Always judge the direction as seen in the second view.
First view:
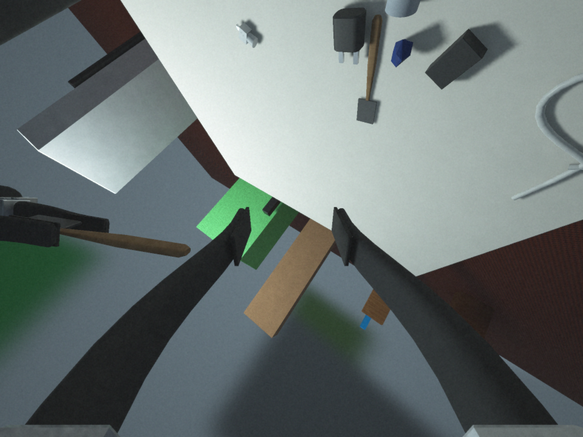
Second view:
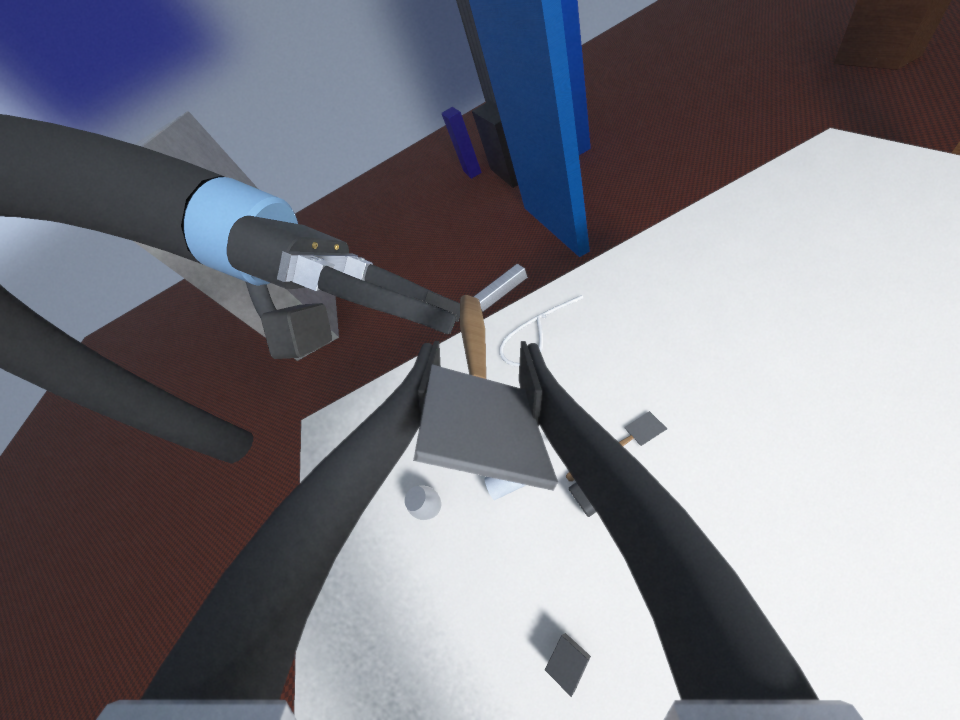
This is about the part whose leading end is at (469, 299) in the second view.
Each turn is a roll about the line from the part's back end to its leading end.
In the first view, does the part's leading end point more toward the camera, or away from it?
toward

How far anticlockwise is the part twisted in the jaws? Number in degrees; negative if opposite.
-18

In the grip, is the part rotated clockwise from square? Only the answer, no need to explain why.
yes
